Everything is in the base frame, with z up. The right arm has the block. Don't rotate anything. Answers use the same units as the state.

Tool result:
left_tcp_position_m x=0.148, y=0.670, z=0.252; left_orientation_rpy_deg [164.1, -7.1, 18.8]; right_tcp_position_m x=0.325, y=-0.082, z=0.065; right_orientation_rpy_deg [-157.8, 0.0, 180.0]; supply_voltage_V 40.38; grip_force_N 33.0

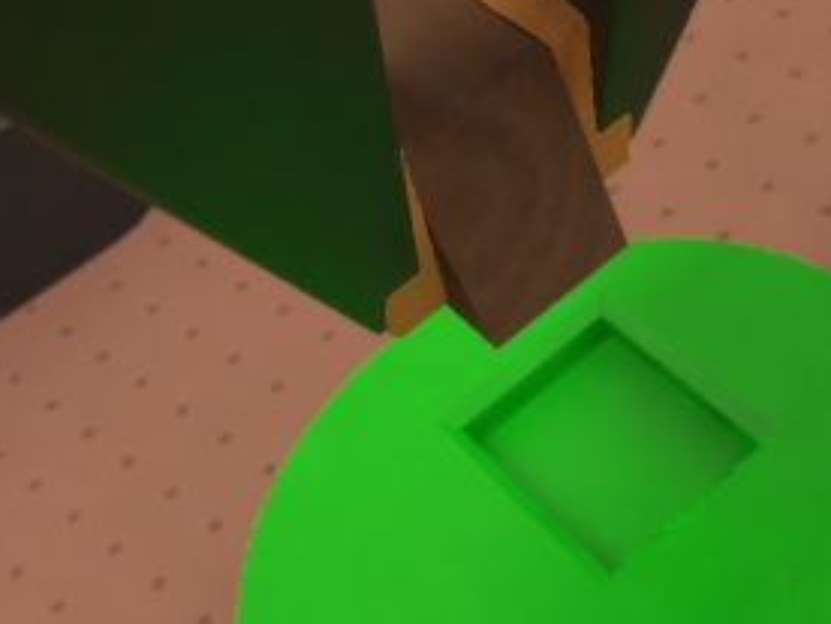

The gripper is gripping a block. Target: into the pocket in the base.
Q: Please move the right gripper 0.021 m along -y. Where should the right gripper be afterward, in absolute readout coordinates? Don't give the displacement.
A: x=0.325, y=-0.103, z=0.065
